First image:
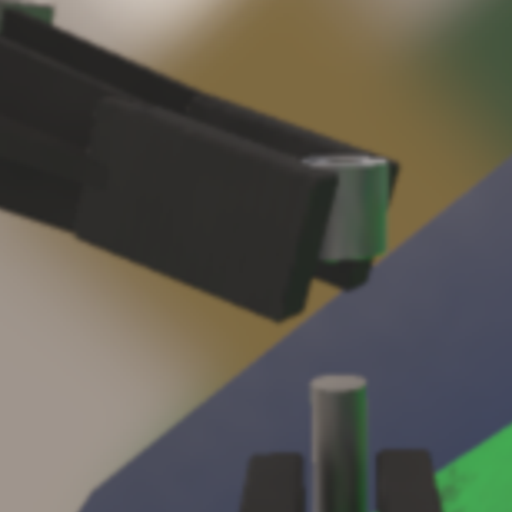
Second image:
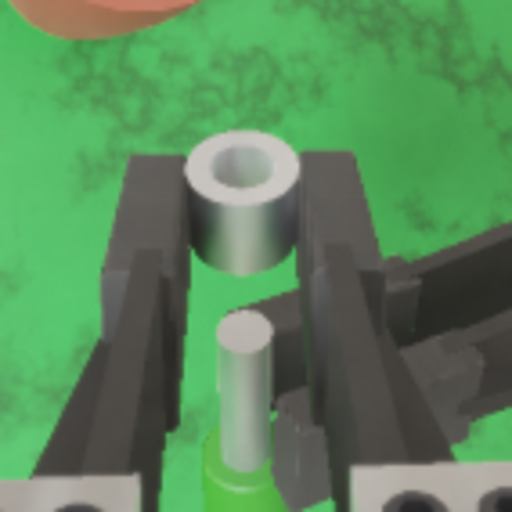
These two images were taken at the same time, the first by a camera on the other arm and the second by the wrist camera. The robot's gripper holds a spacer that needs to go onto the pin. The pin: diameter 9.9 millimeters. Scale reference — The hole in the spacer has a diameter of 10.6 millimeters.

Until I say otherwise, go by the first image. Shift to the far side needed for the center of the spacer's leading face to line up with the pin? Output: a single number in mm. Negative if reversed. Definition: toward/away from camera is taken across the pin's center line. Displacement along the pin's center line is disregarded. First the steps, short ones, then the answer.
The first image: leading end at (335, 252), pin at (338, 382)
The second image: leading end at (243, 236), pin at (244, 331)
Let g be the gap along the axis, d the offset away from the first image's camera, and s the offset to the right in the first image
s ≈ 0.0 mm
In the first image it looks 22.6 mm out along the axis: 0.96 g + 0.28 d = 22.6
In the second image it looks 0.0 mm across the axis (right is positive): -0.91 d - 0.41 s = 0.0
Solving: g = 23.5 mm, d = 0.0 mm
So: 0.0
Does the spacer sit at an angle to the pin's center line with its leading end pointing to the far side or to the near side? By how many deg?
0°
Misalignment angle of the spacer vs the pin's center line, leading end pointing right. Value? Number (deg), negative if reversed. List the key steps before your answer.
Leading end at (335, 252)
10 mm back along its center line: (334, 194)
If it were straight, that would be at (334, 194)
The difference has a component of 0.0 px left
At about 5.86 px/mm, that's 0.0 / 5.86 = 0.0 mm
Its rear end leans asin(0.0 / 10) = 0° that way
So: 0
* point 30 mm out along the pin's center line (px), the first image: (335, 214)
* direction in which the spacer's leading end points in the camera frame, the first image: [0.00, 0.97, 0.24]
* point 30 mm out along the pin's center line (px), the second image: (243, 208)
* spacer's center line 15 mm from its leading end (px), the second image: (242, 168)
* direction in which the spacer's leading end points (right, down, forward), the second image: [-0.02, 0.83, 0.56]
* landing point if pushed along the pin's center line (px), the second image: (244, 331)
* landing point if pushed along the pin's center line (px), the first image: (338, 382)
